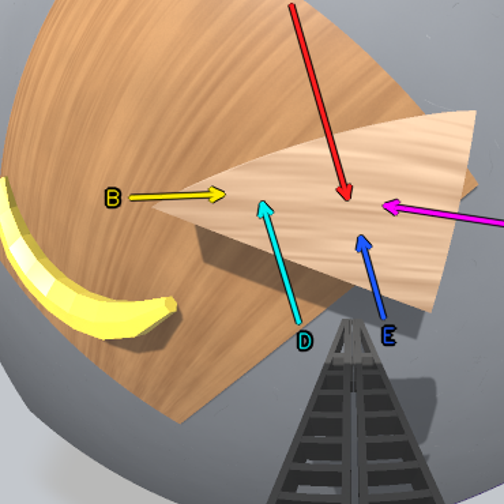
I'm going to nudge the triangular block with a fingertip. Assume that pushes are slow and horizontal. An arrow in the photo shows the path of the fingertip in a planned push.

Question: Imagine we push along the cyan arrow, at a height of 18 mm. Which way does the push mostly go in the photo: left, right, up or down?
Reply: up

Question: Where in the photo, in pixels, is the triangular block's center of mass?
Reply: (347, 199)

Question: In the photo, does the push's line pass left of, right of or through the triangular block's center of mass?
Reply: Left of it

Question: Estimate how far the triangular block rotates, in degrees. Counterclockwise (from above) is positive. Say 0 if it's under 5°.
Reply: -22
